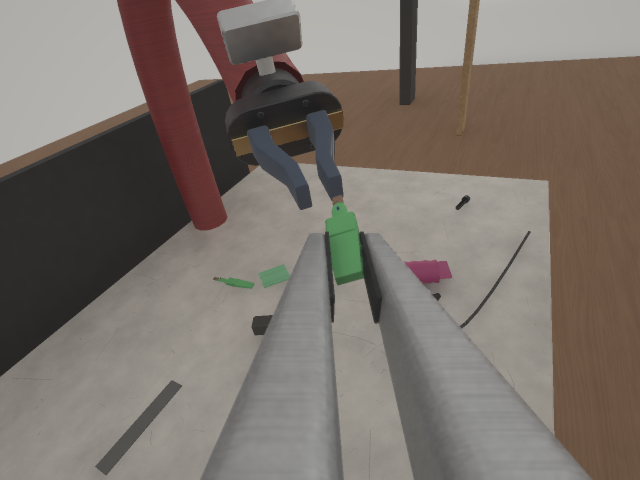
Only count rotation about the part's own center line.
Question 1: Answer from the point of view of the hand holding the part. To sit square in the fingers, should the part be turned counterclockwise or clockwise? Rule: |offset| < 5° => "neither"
Clockwise
